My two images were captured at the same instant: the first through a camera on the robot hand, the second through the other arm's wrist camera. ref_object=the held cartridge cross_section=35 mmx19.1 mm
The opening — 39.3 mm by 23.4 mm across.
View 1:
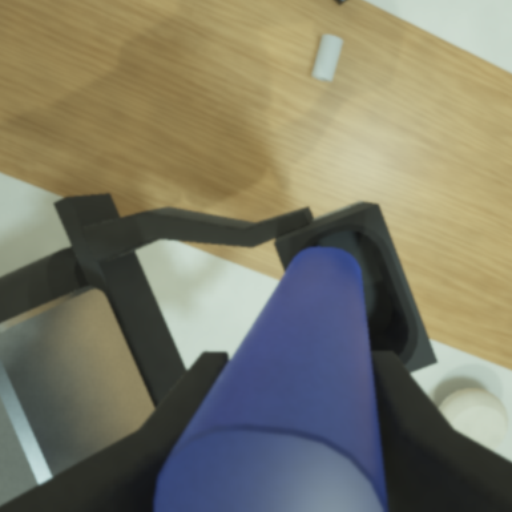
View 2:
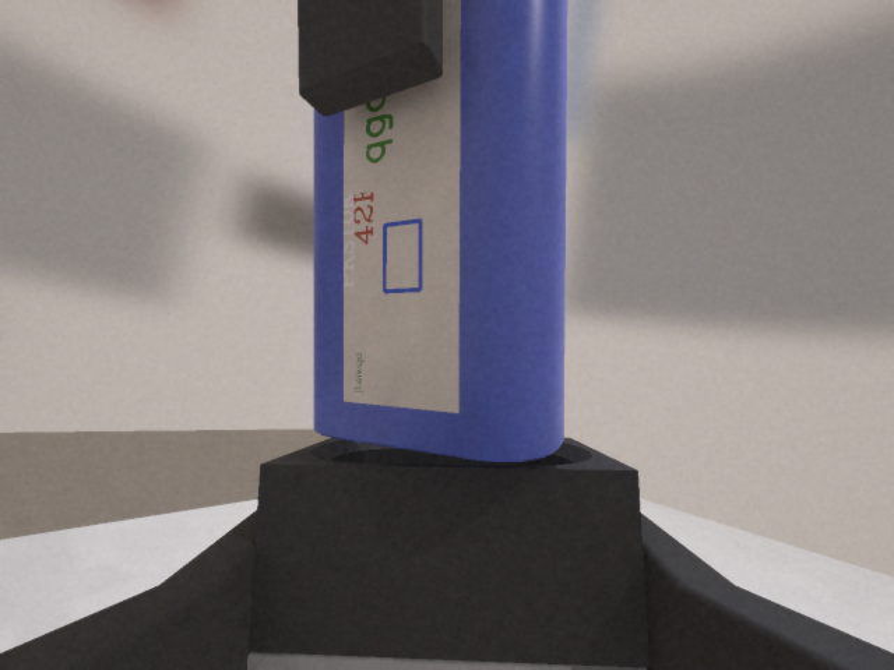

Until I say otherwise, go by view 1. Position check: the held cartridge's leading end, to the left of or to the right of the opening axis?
Left
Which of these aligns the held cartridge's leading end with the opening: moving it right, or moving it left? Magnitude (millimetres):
Right, 9.1 mm
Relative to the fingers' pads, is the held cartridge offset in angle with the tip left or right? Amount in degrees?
Right, 8 degrees
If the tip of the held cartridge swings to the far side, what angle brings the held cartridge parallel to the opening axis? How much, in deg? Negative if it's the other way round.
1
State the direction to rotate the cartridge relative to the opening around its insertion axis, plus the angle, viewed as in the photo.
counterclockwise, 22°
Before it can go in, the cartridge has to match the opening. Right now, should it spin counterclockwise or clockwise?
counterclockwise
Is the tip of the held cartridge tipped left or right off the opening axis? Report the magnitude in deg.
Right, 8 degrees
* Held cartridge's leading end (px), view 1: x=323, y=312
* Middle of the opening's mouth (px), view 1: x=356, y=303
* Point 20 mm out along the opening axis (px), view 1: x=370, y=331
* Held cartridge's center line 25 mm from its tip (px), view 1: x=314, y=362
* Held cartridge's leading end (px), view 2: x=433, y=430
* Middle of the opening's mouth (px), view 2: x=449, y=448
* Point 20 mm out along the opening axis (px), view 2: x=450, y=326
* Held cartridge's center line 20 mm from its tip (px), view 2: x=434, y=288
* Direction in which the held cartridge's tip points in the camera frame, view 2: [0.00, 1.00, 0.01]
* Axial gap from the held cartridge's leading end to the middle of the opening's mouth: 3.7 mm
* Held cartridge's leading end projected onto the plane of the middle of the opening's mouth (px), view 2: x=433, y=457
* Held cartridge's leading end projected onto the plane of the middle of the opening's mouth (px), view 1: x=322, y=308
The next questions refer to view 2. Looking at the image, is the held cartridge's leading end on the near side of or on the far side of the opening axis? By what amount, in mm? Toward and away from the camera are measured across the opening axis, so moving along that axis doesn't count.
Near side, 8.9 mm
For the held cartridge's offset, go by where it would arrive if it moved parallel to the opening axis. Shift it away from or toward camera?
Away
